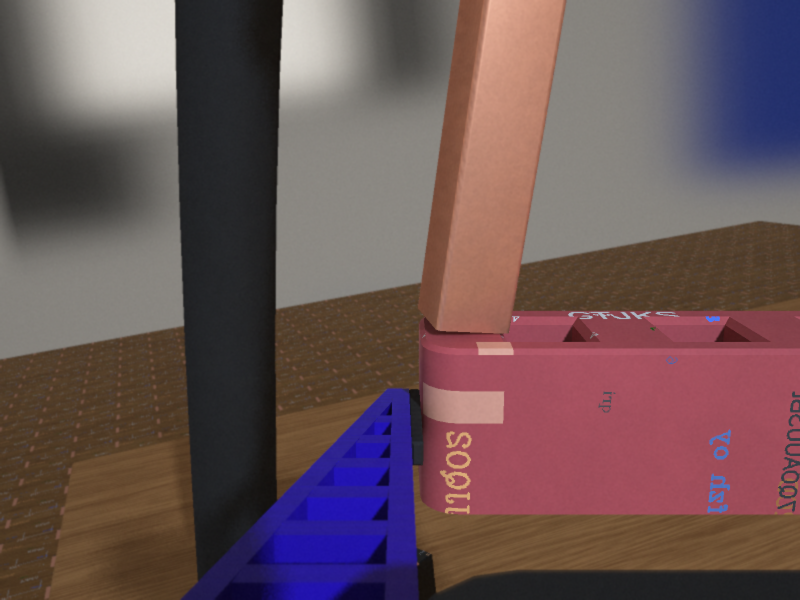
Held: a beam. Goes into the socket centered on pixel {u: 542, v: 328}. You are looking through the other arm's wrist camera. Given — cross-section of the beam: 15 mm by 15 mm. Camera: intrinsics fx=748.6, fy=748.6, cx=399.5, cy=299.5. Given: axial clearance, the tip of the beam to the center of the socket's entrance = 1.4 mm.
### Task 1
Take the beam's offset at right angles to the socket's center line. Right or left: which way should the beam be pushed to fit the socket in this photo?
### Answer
It should be pushed to the right.
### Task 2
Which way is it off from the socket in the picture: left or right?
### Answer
Left
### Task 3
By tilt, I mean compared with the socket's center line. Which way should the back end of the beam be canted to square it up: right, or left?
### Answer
It should be canted left.
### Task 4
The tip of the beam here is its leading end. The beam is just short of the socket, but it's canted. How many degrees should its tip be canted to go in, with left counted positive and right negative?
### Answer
-7°
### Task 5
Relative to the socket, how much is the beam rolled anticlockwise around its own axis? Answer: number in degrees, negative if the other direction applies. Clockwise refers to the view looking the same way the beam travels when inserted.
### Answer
14
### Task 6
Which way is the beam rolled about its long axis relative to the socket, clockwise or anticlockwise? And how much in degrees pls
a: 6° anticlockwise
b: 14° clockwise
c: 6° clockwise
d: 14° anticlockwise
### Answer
d
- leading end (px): (462, 319)
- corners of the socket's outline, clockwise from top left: (499, 318), (572, 318), (591, 339), (509, 339)
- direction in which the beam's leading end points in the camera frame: [-0.12, 0.95, 0.27]
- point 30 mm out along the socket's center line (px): (550, 175)
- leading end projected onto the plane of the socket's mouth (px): (461, 326)
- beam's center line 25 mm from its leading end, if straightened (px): (464, 194)
